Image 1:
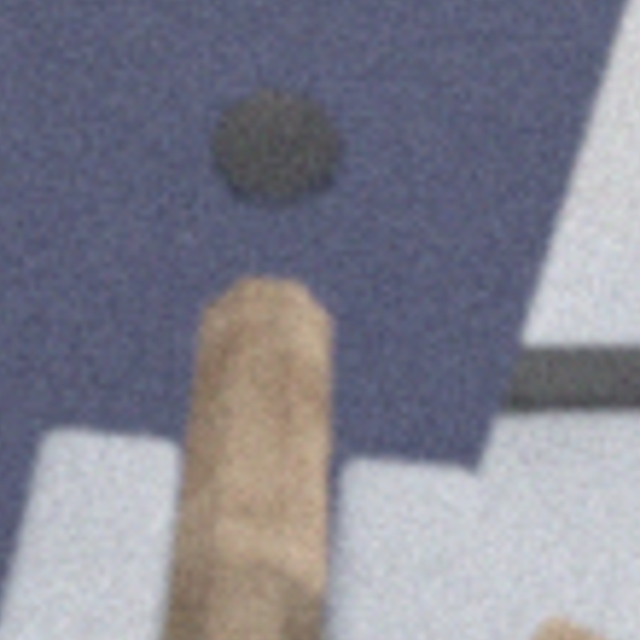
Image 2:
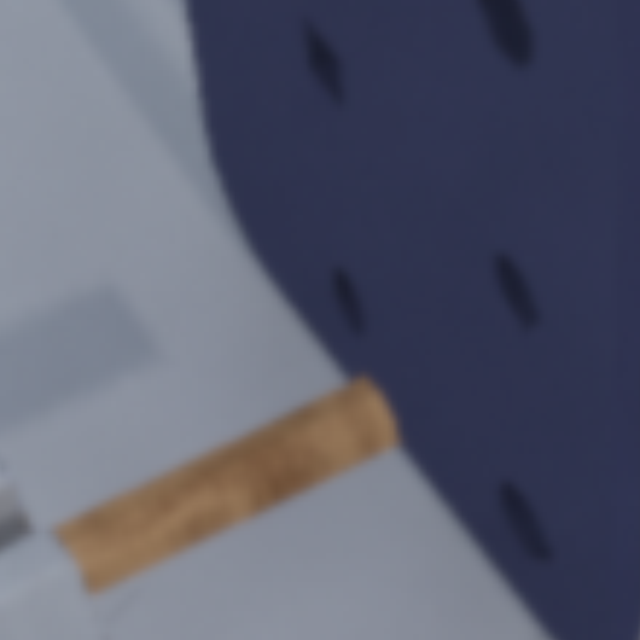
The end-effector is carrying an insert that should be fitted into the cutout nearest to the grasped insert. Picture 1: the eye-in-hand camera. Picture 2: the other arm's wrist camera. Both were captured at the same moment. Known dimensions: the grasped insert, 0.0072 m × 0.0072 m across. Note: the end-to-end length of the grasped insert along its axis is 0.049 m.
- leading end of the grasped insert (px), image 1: (264, 339)
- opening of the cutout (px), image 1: (275, 153)
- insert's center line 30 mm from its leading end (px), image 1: (246, 574)
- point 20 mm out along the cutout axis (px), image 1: (265, 267)
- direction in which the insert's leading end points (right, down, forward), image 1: [0.04, -0.30, 0.95]
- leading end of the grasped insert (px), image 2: (377, 412)
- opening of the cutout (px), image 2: (513, 294)
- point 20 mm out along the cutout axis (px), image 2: (336, 380)
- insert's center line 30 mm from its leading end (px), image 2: (105, 546)
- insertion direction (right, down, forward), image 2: [0.84, -0.48, 0.27]
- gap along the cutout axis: 17 mm
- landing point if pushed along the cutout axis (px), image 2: (522, 341)
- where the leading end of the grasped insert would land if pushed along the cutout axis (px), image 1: (272, 240)
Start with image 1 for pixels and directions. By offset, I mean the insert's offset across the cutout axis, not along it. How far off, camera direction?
6 mm too far from the camera.
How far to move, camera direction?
6 mm toward the camera.
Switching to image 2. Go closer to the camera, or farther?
Closer.
